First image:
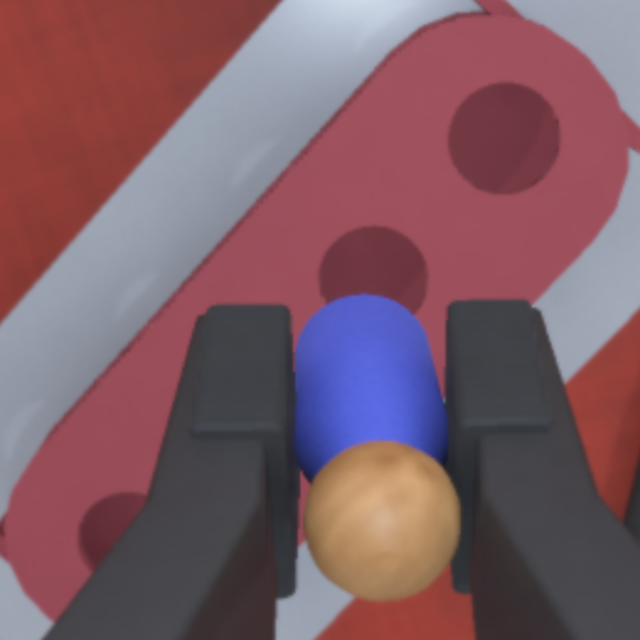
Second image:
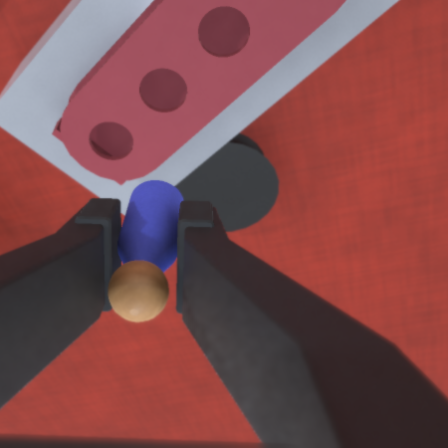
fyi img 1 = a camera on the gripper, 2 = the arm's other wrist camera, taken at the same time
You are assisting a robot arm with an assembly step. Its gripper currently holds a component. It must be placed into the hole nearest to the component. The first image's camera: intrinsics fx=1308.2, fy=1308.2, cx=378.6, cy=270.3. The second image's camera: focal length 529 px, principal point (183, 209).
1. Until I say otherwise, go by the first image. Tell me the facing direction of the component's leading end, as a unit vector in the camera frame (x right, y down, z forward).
[-0.06, -0.33, 0.94]

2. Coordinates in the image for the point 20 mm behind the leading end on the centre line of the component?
(372, 437)

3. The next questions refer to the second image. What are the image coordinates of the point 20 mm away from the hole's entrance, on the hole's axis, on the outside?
(159, 119)

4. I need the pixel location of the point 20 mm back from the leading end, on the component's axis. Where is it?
(147, 247)

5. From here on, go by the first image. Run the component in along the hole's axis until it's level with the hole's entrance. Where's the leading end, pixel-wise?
(362, 244)

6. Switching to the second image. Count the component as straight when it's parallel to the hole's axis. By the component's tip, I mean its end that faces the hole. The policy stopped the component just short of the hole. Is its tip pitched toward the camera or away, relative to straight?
Its tip is pitched away from the camera.

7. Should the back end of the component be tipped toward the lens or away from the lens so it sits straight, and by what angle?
Away from the lens, 5.0°

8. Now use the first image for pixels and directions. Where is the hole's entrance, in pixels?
(373, 279)

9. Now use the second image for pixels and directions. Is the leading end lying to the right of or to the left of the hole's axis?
right

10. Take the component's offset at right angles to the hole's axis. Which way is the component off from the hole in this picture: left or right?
right

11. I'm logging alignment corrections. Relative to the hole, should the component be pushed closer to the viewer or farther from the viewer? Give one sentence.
It should be pushed closer to the viewer.

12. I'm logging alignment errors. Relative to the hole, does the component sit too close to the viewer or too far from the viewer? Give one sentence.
It sits too far from the viewer.

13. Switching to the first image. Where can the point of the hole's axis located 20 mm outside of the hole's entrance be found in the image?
(374, 315)

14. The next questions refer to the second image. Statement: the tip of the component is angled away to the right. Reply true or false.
true

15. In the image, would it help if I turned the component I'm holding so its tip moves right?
No

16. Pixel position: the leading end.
(157, 202)

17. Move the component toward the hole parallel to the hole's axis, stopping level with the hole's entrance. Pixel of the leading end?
(168, 105)

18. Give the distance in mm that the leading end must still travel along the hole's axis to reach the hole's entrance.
56 mm

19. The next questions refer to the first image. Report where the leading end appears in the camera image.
(362, 356)

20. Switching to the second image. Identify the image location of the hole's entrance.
(163, 91)

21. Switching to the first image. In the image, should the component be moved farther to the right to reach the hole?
Yes

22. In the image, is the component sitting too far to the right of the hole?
No
